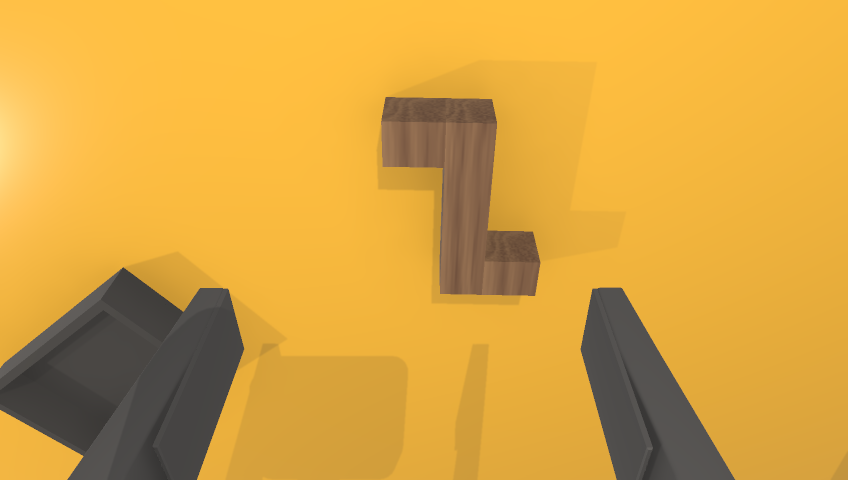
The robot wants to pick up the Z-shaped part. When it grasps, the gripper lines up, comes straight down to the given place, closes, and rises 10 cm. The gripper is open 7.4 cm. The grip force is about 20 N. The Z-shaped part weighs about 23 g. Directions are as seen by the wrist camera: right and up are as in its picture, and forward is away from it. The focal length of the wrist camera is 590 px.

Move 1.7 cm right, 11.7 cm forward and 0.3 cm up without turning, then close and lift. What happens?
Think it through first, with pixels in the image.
Open fingertips: (367, 273) and (548, 273)
Their height above the table: 0.6 cm
Way in: clear.
The fingers overlap it by 1.4 cm from their tips.
Width at the pads: 3.7 cm
Once gripped, the pads press on it about 5° from head-on.
Weight: about 23 g
Center of mass: (464, 201), 3.5 cm horizontally from the middle of where it's gripped
The pads can hold that.
Answer: It's held firmly, and lifts cleanly.

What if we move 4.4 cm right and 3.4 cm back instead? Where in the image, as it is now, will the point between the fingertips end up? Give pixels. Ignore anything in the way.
(694, 349)

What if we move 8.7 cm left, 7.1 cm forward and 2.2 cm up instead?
(152, 223)
